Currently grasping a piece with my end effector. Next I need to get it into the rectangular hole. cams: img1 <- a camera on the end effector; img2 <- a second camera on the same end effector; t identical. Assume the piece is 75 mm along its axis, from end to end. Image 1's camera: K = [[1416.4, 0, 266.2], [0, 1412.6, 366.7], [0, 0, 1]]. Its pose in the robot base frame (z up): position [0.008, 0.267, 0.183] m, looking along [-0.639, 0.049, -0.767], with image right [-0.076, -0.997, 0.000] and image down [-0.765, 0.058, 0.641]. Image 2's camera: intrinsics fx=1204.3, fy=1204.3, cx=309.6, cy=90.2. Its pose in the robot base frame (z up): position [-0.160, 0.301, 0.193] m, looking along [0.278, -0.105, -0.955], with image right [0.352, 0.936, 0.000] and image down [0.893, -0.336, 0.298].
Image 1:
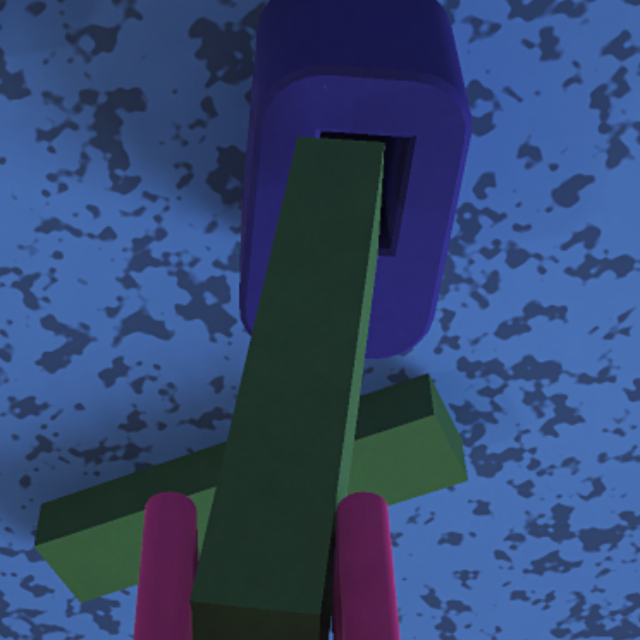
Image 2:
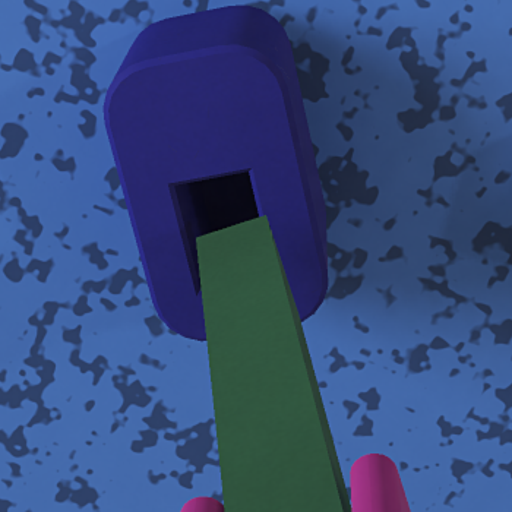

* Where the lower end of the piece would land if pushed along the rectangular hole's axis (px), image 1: (336, 165)
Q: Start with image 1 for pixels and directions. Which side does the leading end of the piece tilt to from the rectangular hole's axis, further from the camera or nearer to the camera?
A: Further
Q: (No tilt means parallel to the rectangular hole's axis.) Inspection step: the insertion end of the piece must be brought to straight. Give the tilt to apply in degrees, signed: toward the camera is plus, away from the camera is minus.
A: 2°
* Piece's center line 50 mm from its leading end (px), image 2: (286, 474)
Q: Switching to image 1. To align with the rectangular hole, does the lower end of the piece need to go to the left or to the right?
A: Right
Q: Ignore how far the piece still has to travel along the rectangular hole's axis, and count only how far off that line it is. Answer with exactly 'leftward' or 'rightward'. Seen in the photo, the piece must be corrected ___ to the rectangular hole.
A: rightward
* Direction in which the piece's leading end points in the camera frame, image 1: [0.13, -0.62, 0.77]
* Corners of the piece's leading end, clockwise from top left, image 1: (297, 136), (384, 142), (377, 256), (295, 249)
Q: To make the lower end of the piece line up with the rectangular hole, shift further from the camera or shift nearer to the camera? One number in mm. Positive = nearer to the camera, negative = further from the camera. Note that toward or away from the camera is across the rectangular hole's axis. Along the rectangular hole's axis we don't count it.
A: -4.7
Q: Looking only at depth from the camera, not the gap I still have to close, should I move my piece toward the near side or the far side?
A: Toward the far side.
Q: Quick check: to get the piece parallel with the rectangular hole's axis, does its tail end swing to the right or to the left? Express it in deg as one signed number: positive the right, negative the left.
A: 7
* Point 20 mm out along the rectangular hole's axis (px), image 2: (213, 294)
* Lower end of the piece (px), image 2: (248, 276)
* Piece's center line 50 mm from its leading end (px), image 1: (291, 468)
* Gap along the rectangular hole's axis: 7.6 mm
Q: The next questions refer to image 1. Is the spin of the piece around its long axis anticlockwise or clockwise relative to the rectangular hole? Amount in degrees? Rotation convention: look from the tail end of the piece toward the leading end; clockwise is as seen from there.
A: Anticlockwise, 5°
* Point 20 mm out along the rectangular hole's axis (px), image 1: (365, 285)
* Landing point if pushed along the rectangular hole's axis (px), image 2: (250, 254)
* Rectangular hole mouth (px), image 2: (223, 233)
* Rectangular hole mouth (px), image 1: (357, 194)
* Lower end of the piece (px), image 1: (338, 197)
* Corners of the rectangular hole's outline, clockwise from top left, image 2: (173, 187), (248, 173), (272, 278), (200, 291)
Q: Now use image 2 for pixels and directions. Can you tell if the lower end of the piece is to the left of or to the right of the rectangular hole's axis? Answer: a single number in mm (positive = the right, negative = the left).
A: 4.4
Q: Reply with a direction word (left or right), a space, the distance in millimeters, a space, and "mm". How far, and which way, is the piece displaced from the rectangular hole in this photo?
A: right 4.4 mm
